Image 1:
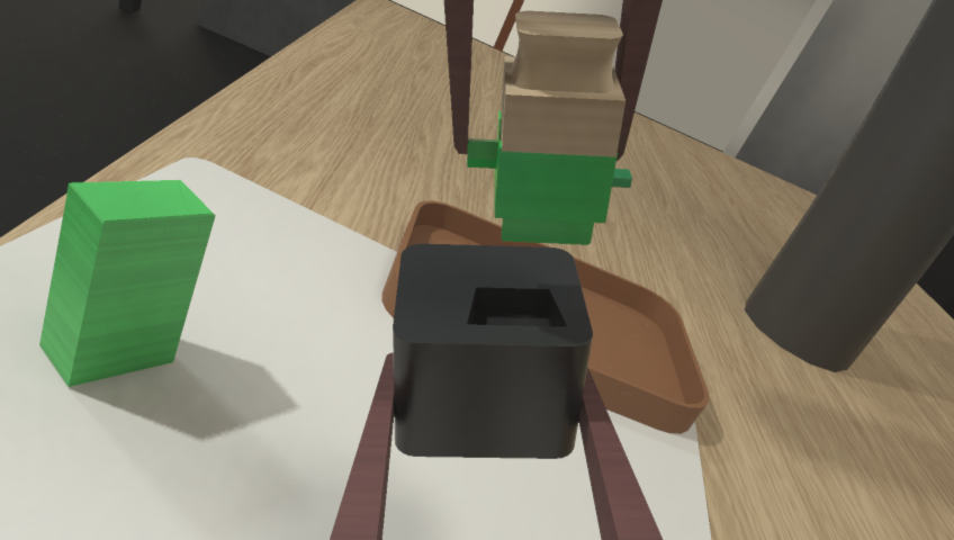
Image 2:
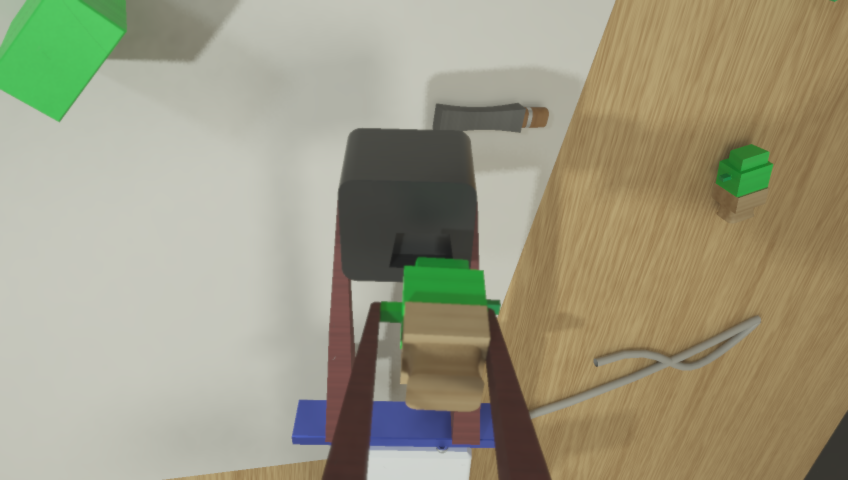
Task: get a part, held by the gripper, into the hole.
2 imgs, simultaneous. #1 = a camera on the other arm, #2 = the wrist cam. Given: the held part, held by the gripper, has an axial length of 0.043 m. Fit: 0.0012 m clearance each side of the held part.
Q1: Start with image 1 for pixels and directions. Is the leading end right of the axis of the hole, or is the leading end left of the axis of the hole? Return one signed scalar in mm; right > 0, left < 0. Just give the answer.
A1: 4.5
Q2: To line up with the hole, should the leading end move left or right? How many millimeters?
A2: Left, 4.5 mm
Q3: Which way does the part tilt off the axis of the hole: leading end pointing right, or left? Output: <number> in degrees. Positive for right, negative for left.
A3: 0
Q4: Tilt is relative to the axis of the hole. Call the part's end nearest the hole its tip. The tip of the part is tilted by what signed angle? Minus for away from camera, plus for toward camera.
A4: -3°
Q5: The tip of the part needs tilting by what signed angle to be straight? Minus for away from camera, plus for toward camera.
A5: +3°
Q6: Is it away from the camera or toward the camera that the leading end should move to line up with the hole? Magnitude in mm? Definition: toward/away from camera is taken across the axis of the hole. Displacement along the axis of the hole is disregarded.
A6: Toward, 5.9 mm
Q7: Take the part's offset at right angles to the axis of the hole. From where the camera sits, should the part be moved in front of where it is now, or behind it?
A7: in front
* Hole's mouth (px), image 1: (514, 306)
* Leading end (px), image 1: (544, 228)
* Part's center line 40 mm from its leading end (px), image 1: (565, 41)
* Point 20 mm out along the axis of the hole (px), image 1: (522, 226)
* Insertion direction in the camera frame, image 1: [-0.05, 0.84, 0.54]
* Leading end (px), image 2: (441, 272)
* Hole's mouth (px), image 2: (422, 251)
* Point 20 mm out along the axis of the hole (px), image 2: (422, 293)
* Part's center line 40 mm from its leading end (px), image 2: (444, 383)
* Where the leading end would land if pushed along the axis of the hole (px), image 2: (439, 238)
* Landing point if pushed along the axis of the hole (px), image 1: (536, 293)
